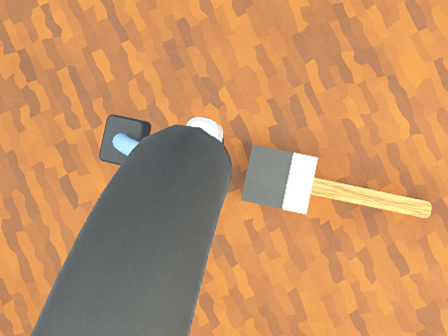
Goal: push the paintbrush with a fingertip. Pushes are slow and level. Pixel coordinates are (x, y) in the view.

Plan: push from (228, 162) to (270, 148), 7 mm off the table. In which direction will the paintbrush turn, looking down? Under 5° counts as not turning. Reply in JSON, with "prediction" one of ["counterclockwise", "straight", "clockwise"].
{"prediction": "clockwise"}
